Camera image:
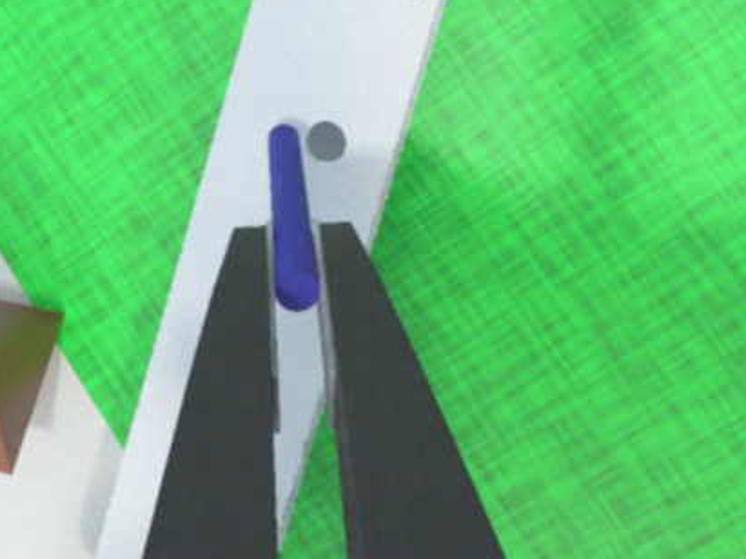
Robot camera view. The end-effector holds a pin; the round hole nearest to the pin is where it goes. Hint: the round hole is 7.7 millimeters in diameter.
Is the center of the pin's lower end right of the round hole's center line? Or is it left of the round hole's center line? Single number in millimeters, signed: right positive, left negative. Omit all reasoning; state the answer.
-7

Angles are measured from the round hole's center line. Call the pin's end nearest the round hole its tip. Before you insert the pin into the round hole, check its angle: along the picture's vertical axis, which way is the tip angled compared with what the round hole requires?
Up

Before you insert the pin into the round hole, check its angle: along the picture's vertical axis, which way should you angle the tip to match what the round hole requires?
Down

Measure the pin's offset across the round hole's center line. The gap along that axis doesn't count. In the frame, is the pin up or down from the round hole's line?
It's up from the line in the frame.

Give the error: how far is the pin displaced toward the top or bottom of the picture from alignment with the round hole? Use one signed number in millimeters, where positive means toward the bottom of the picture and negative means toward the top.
-1 mm

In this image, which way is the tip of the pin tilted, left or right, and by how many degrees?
Left, 15.6 degrees
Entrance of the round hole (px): (325, 142)
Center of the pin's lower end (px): (283, 138)
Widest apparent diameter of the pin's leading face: 32 px
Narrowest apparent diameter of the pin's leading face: 30 px
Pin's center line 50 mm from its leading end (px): (297, 290)
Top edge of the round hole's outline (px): (325, 120)

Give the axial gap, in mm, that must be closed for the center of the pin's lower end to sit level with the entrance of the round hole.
Unclear when looking along the axis: roughly 0 to 9 mm. A side view would help.
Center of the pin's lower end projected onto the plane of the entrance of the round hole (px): (290, 135)
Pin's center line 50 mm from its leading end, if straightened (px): (187, 193)
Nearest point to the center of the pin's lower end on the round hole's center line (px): (320, 145)
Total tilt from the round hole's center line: 21.5°
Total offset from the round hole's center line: 7 mm
